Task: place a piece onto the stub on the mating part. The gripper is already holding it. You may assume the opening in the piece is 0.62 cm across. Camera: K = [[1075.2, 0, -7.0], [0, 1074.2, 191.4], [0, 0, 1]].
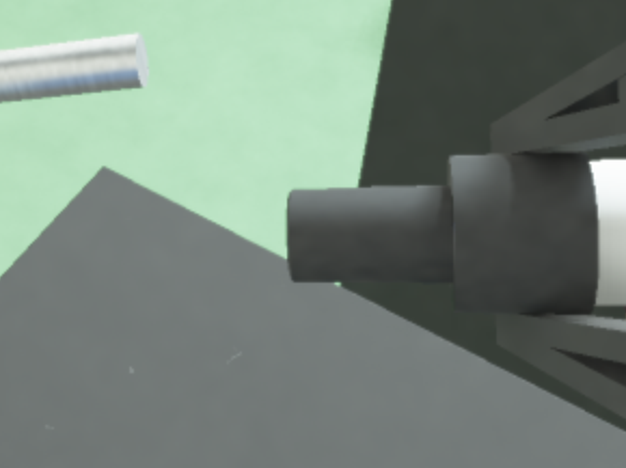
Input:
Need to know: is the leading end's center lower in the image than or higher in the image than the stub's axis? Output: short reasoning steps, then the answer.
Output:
Leading end at [290, 235], stub at [142, 60]
Gap along the axis ≈ 13.8 mm
Pushed straight on, it lands at [166, 242]
Its miss has a component of 183.4 px toward the bottom of the picture
Scale that way ≈ 8.95 px/mm
Offset = 183.4 / 8.95 = 20.5 mm
Final answer: lower
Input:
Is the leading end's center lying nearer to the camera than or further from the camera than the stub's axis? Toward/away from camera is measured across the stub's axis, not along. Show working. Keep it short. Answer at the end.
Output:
Leading end at [290, 235], stub at [142, 60]
Gap along the axis ≈ 13.8 mm
Pushed straight on, it lands at [166, 242]
Its miss has a component of 8.8 px further from the camera
Scale that way ≈ 1.91 px/mm
Offset = 8.8 / 1.91 = 4.6 mm
Final answer: further
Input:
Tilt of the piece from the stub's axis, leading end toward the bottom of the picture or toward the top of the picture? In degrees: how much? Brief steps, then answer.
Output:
Leading end at [290, 235]
30 mm back along its center line: [602, 232]
If it were straight, that would be at [601, 218]
The difference has a component of 14.5 px toward the bottom of the picture
At about 10.03 px/mm, that's 14.5 / 10.03 = 1.4 mm
Its back end leans asin(1.4 / 30) = 3° that way, so its leading end points toward the top of the picture
Final answer: 3° up
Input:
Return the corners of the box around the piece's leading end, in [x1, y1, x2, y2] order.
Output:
[285, 189, 295, 281]
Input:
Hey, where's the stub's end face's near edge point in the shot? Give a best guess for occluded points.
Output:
[136, 58]
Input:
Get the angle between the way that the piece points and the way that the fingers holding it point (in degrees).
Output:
70
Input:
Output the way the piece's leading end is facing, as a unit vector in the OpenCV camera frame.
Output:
[-0.93, 0.02, 0.36]
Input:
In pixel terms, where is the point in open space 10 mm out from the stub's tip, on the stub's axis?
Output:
[234, 49]
